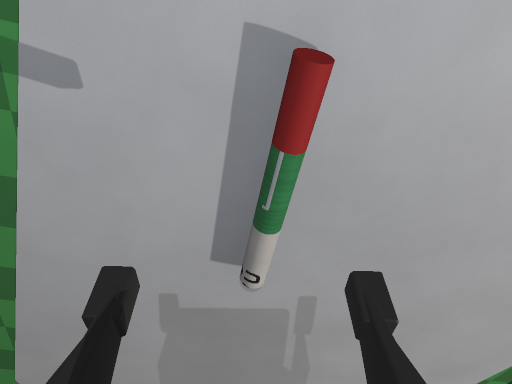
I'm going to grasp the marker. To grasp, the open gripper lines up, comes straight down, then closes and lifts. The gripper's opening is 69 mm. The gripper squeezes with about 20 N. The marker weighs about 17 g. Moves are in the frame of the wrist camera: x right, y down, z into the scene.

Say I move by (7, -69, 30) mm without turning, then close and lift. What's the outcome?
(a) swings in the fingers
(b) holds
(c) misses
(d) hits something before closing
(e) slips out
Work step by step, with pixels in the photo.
Open fingertips: (179, 92) and (345, 98)
Their height above the table: 6 mm
Way in: clear.
The fingers overlap it by 10 mm from their tips.
Width at the pads: 15 mm
Once gripped, the pads press on it head-on.
Weight: about 17 g
Center of mass: (275, 193), 52 mm horizontally from the middle of where it's gripped
The pads can hold that.
Answer: b

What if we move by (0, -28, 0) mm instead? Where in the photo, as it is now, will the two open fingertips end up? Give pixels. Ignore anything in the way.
(138, 191) and (346, 197)
